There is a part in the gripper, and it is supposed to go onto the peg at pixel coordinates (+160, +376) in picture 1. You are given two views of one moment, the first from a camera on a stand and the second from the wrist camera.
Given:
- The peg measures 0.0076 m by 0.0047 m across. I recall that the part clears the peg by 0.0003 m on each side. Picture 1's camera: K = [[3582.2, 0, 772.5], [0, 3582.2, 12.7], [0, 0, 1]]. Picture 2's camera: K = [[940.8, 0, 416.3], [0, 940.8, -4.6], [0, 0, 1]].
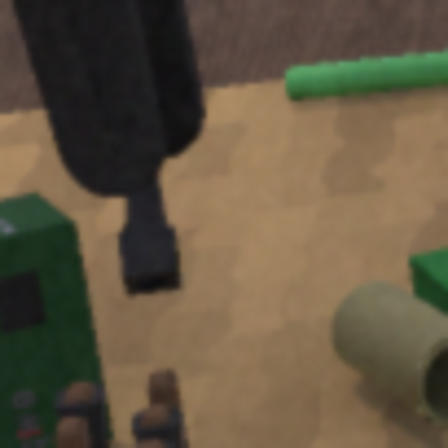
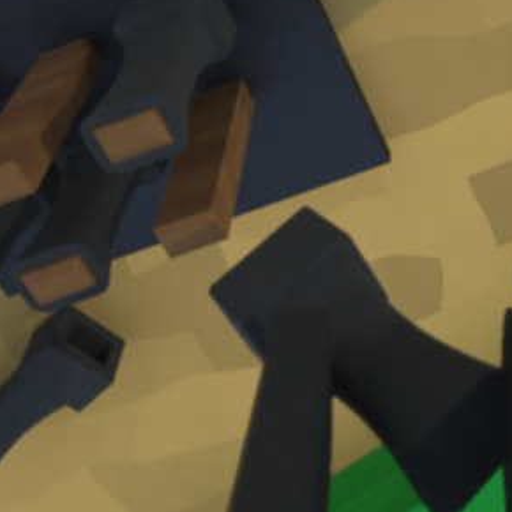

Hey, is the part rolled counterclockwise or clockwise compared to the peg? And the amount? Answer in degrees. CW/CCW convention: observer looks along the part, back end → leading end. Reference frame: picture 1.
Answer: 4° counterclockwise
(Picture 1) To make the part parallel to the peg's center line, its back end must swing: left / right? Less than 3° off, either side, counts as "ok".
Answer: left
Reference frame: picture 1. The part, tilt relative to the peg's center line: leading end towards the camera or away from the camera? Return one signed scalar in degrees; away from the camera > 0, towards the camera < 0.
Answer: -33
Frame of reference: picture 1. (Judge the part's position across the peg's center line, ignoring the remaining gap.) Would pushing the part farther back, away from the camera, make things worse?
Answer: Yes
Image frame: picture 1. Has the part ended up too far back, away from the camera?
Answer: Yes
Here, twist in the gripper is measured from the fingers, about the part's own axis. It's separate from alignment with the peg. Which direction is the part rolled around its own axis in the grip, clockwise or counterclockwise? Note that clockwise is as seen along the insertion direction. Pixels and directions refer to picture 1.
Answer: counterclockwise
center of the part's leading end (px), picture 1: (152, 284)
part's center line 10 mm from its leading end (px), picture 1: (147, 230)
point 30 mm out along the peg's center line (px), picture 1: (133, 214)
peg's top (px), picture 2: (189, 239)
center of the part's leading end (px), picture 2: (279, 278)
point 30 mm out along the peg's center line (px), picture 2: (133, 455)
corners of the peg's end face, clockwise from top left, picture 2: (161, 238), (206, 222), (216, 240), (172, 256)
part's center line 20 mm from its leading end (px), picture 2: (384, 368)
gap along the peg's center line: 1.3 cm
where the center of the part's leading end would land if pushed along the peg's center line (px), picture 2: (288, 203)
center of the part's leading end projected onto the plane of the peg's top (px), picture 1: (164, 352)
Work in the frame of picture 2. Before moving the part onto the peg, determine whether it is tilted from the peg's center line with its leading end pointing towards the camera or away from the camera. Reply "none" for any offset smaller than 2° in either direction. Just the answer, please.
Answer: away
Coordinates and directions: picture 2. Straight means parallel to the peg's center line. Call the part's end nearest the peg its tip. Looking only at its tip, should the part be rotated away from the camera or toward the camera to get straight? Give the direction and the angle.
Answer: Toward the camera, 20°
